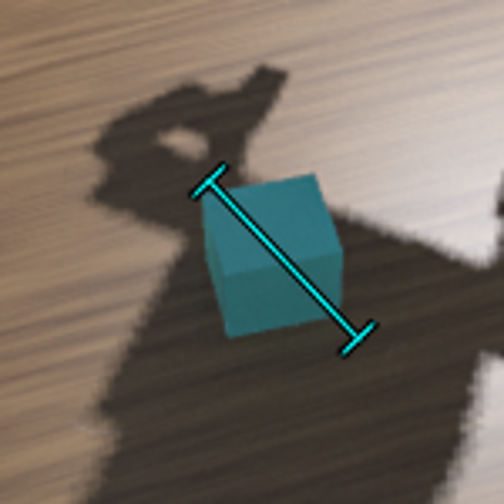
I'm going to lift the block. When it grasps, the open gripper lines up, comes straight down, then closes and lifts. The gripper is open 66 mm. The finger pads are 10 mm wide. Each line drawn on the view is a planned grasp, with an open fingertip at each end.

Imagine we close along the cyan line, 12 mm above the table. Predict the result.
It's held firmly, and lifts cleanly.
